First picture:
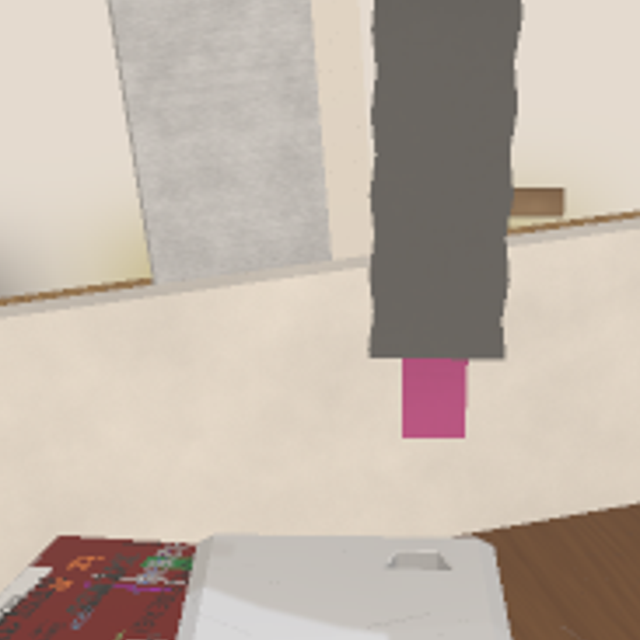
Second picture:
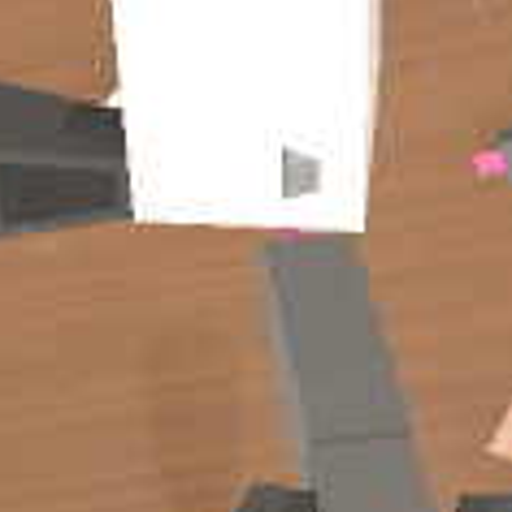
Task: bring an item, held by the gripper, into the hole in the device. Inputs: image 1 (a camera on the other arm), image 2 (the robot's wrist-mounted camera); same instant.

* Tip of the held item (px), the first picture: (432, 436)
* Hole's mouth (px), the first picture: (418, 559)
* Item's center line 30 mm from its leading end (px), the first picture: (443, 54)
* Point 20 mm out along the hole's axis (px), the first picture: (428, 347)
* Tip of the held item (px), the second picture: (297, 246)
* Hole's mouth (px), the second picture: (300, 175)
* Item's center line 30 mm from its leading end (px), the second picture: (350, 440)
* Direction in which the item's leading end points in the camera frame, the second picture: [-0.20, -0.70, 0.68]
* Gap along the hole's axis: 11.8 mm
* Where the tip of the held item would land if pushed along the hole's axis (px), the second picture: (307, 182)
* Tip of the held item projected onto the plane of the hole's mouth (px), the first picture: (426, 555)

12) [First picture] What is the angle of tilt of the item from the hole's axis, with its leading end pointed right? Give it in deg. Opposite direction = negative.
+1

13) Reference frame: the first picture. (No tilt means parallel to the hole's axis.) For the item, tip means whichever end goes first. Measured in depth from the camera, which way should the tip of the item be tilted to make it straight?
Away from the camera

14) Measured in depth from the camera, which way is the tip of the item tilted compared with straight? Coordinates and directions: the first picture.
Toward the camera

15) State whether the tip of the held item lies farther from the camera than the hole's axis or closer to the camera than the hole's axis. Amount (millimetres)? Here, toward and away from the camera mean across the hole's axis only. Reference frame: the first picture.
Farther, 0.8 mm

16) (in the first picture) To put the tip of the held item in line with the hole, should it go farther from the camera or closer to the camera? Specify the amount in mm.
Closer, 0.8 mm

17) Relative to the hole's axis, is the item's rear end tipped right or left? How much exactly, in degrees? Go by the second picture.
Right, 13°

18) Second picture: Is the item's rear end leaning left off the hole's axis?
No

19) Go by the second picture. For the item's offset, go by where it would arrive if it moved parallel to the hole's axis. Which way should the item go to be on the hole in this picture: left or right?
left

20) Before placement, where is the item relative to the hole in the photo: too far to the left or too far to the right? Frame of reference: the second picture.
It's too far to the right.
